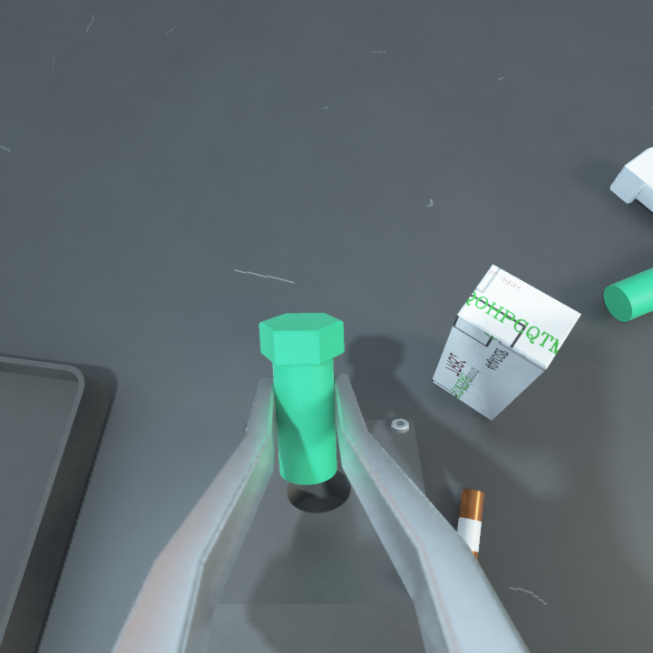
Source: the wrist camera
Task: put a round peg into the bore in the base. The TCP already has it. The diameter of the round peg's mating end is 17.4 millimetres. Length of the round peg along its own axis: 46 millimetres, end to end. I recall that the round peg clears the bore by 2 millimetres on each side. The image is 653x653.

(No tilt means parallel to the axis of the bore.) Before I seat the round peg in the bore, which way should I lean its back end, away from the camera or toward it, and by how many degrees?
Toward the camera, by 10 degrees.

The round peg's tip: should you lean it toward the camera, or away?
away

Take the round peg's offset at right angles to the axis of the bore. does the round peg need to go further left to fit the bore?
no

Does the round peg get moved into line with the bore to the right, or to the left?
right

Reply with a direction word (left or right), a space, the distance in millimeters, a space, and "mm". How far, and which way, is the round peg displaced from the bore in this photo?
left 2.7 mm

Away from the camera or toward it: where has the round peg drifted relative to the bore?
Toward it

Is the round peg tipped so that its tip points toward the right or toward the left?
Its tip points toward the left.
